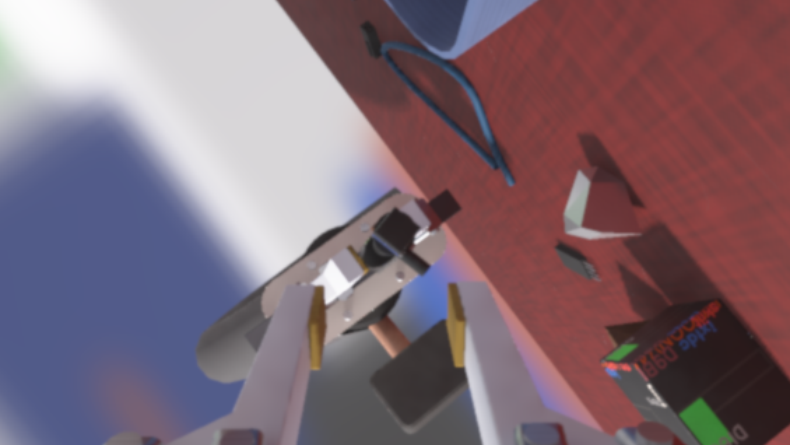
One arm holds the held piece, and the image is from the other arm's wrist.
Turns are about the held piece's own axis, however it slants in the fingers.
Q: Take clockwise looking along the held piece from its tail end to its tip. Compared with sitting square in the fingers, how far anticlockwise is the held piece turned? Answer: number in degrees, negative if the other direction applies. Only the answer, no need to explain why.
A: -15
